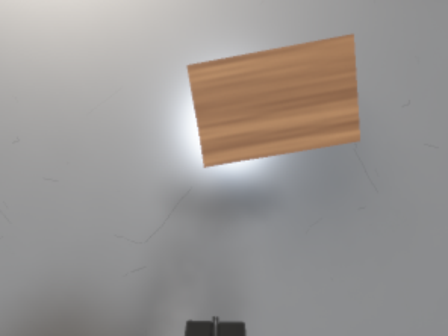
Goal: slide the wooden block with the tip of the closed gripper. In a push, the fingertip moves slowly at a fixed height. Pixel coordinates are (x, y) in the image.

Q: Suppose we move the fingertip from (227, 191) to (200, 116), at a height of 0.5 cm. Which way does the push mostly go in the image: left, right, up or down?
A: up

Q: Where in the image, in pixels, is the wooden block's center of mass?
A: (268, 107)

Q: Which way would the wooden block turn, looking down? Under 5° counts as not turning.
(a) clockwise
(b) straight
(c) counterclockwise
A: a
